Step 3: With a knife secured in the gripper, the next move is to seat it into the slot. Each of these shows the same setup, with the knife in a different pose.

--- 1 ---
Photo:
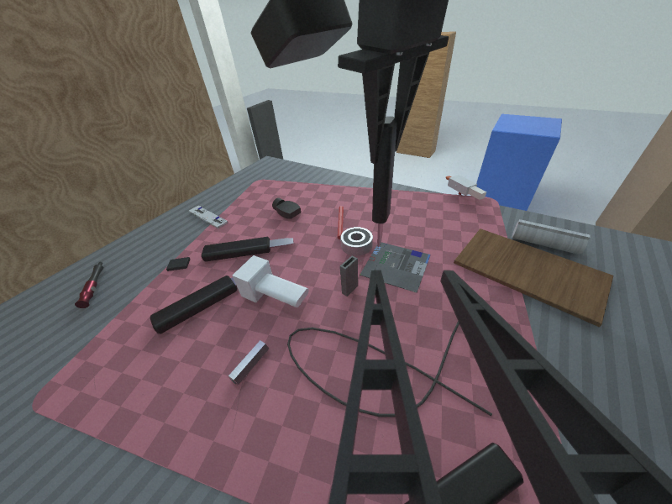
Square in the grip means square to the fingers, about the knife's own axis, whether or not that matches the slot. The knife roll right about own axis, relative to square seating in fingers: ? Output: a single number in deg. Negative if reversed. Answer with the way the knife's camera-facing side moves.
21

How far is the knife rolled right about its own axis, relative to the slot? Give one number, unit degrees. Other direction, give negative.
20

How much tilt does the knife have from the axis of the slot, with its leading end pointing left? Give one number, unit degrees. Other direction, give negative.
0

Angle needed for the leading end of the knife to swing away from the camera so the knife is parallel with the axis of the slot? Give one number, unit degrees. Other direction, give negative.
2

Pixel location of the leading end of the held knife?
(379, 244)

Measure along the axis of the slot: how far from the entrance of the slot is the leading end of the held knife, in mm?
10.9 mm

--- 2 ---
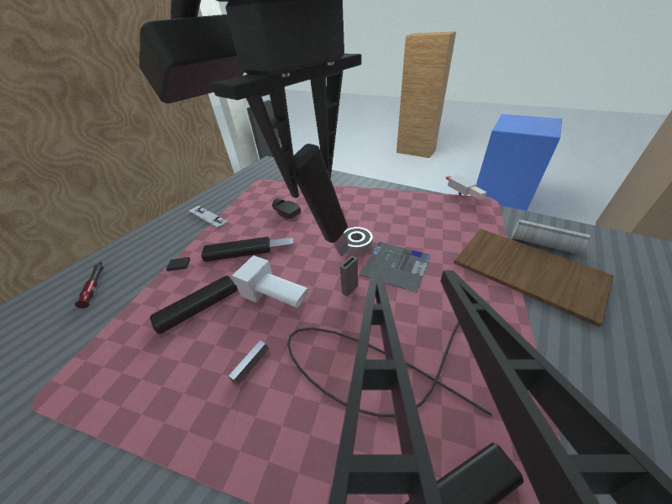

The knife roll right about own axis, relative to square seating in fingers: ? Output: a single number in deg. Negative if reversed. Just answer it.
0

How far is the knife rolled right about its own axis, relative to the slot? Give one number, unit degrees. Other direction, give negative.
0

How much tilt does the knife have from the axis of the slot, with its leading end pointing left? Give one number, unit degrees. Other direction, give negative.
-12

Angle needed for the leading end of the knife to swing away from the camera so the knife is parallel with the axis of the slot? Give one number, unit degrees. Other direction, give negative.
-13

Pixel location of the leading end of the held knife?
(345, 252)

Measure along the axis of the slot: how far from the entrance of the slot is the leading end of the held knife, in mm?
11.8 mm

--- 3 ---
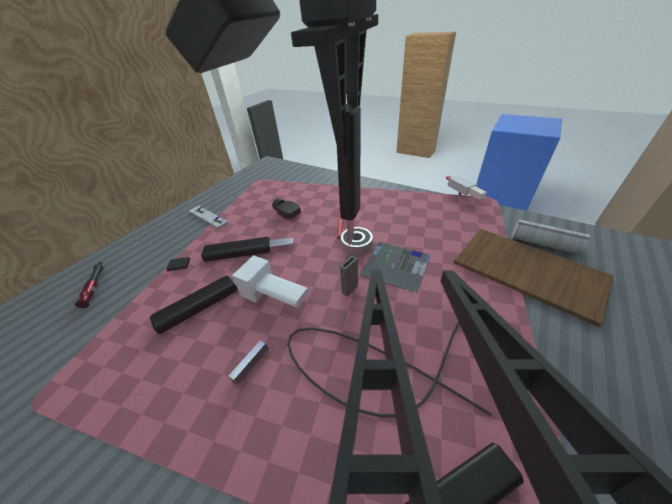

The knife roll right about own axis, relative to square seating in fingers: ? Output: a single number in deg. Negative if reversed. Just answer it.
0

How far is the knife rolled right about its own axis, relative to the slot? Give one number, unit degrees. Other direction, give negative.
21

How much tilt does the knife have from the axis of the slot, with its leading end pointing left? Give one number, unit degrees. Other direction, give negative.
1

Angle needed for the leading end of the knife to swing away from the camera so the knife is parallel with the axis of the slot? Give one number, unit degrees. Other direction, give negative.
1

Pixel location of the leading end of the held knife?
(351, 241)

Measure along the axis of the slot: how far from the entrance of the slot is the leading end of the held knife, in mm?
24.3 mm

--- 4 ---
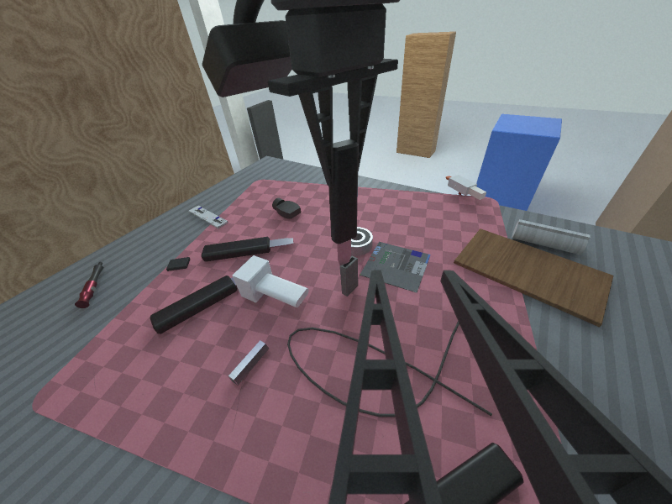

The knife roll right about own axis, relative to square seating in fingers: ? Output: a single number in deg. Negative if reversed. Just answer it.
-12

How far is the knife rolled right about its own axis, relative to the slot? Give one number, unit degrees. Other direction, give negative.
-17

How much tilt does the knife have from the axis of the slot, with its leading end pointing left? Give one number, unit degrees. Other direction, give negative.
2

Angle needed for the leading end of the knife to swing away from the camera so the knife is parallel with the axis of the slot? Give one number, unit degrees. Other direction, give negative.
2

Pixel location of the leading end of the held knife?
(344, 263)

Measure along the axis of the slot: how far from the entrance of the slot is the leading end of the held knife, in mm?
1.9 mm

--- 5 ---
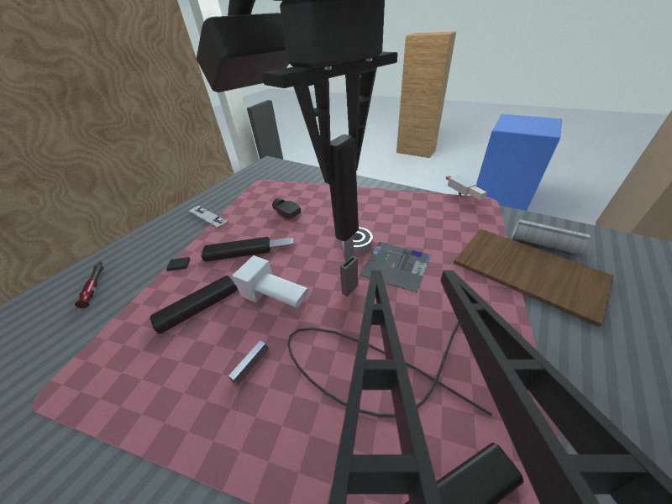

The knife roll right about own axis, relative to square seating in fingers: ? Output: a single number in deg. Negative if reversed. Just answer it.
7

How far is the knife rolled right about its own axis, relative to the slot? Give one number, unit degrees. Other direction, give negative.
2

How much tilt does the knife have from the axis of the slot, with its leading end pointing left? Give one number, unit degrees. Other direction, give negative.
-1

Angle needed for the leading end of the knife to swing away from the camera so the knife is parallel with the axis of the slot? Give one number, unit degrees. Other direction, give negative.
-2

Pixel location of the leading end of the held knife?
(349, 258)

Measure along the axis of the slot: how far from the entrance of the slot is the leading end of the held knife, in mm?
6.2 mm

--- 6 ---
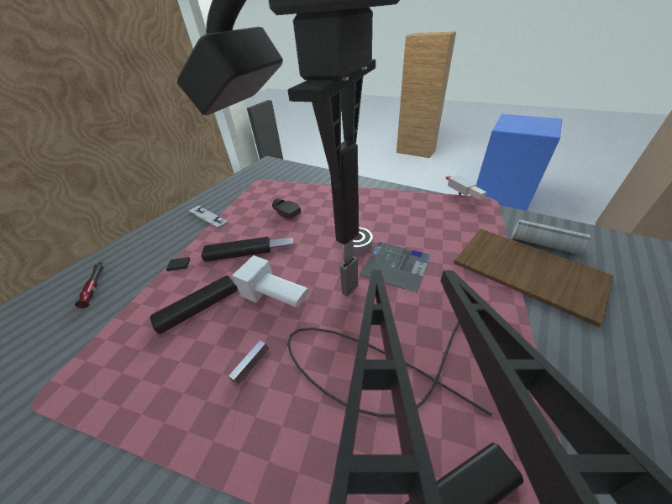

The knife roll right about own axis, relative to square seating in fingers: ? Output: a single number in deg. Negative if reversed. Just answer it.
-18

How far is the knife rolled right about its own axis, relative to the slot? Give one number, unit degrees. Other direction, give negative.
0

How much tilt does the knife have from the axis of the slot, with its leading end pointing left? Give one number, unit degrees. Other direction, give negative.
0

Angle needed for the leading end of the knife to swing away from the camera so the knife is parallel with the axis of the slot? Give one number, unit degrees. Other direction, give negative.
0

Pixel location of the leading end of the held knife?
(348, 261)

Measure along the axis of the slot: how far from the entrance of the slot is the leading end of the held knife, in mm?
0.4 mm

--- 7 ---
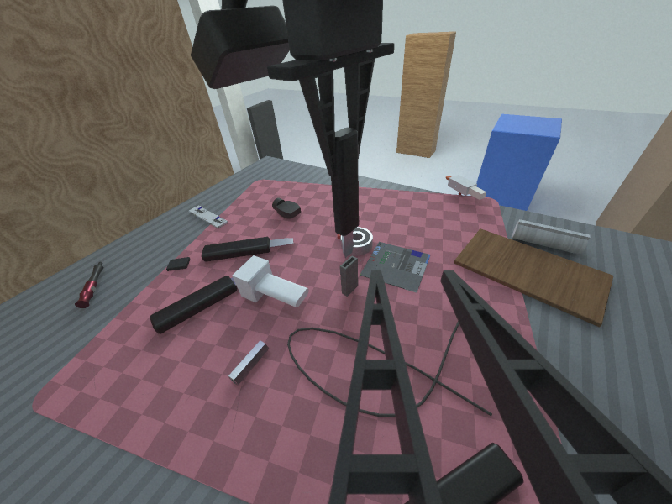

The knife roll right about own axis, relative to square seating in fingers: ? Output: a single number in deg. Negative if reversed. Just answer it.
0

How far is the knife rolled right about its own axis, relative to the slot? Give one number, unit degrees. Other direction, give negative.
0

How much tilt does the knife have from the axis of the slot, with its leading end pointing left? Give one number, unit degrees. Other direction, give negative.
0

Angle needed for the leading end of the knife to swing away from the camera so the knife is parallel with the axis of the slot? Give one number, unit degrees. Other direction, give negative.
0

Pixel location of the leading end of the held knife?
(348, 255)

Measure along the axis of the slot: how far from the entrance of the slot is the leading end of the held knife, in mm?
9.8 mm

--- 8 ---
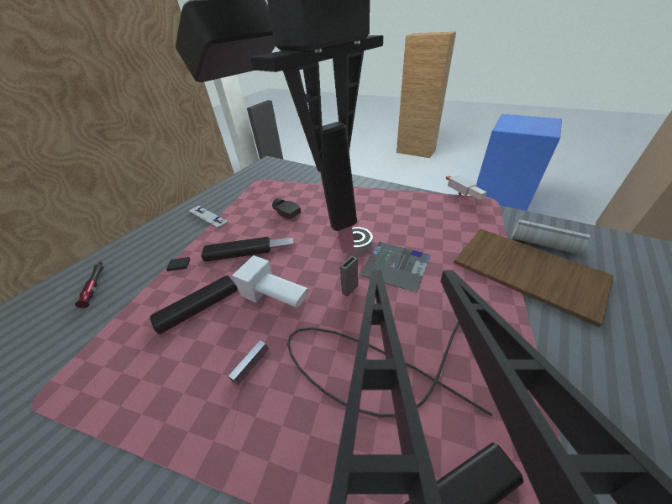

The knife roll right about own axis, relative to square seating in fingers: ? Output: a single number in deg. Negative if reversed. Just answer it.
-25

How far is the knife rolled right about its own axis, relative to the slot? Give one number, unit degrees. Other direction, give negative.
-25

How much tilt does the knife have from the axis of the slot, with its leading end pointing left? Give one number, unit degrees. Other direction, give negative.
-5

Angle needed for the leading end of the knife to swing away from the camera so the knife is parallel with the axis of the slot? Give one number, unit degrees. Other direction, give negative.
0

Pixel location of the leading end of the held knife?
(348, 251)

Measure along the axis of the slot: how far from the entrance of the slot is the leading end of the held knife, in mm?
14.8 mm
